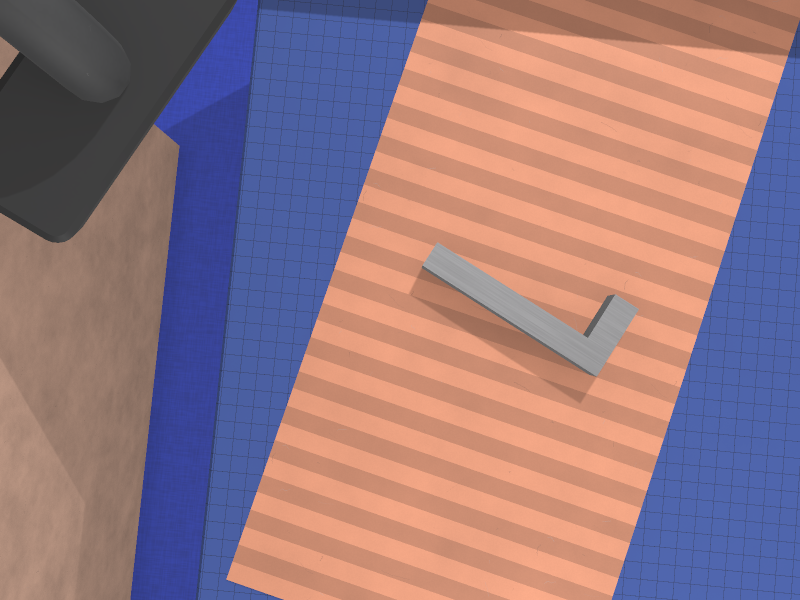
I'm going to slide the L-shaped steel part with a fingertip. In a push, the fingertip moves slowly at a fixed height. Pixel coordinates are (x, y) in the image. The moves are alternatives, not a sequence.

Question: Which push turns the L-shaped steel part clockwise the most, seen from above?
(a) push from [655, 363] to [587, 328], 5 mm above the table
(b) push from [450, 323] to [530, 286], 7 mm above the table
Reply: (b)

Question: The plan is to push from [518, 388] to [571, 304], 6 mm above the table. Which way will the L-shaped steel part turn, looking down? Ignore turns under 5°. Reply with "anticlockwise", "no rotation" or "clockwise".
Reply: anticlockwise

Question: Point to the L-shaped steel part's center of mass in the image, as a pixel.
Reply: [533, 312]

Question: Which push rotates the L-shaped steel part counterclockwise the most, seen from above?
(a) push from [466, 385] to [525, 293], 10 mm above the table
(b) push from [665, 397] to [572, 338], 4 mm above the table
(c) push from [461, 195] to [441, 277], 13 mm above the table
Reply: (c)

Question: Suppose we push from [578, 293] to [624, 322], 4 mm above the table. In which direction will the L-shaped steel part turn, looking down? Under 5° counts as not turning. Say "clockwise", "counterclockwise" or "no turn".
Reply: clockwise

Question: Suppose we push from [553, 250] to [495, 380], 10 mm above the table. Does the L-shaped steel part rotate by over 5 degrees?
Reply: Yes.

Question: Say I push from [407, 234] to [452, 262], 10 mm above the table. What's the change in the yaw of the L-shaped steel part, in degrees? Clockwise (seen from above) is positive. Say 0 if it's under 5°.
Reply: 0

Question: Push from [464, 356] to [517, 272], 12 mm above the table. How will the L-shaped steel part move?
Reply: It slides, and turns clockwise by about 30° (seen from above).

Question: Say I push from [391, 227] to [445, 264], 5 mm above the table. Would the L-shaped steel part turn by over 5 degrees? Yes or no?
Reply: No

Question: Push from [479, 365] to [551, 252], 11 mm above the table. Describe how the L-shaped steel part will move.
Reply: It slides, and turns clockwise by about 45° (seen from above).

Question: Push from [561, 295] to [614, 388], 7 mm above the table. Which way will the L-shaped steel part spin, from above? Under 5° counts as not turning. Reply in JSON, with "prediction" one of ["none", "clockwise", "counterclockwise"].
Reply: {"prediction": "clockwise"}

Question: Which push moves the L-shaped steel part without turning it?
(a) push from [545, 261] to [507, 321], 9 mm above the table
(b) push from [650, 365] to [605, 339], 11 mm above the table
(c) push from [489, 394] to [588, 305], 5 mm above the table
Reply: (b)

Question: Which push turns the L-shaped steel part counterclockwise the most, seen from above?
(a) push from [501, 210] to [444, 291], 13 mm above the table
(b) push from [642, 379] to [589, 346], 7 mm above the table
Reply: (a)
